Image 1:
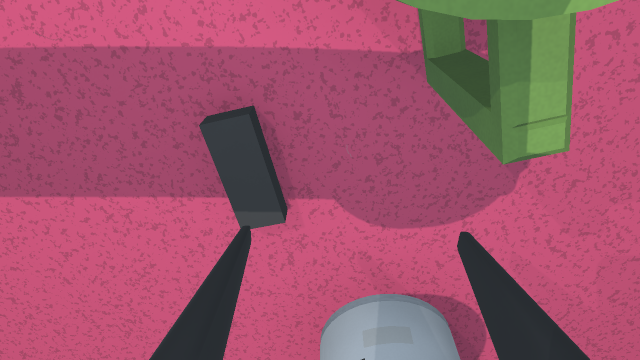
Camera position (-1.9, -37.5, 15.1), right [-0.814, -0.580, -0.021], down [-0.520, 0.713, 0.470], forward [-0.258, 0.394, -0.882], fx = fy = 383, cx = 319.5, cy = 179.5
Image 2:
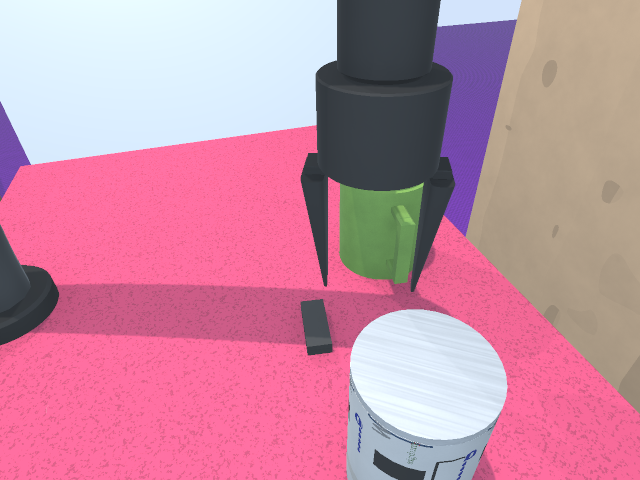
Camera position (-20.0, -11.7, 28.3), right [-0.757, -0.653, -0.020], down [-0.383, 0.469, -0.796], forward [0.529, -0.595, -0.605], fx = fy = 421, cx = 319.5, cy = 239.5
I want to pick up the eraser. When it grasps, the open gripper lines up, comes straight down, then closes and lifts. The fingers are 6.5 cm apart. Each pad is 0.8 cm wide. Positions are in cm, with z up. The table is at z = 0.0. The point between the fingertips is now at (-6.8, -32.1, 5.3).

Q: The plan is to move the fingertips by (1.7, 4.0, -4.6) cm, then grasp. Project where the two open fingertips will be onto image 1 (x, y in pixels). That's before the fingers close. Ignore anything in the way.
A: (192, 213) and (336, 217)

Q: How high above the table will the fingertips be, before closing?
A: 0.7 cm

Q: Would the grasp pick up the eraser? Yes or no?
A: Yes

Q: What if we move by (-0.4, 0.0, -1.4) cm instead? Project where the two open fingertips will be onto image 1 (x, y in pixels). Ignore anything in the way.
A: (267, 215) and (454, 220)

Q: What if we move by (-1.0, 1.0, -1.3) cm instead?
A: (266, 244) and (446, 249)

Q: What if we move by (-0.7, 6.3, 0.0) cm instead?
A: (183, 350) and (353, 355)

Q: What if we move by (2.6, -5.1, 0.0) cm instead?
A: (266, 47) and (533, 53)

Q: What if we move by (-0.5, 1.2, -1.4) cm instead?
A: (253, 240) and (432, 245)
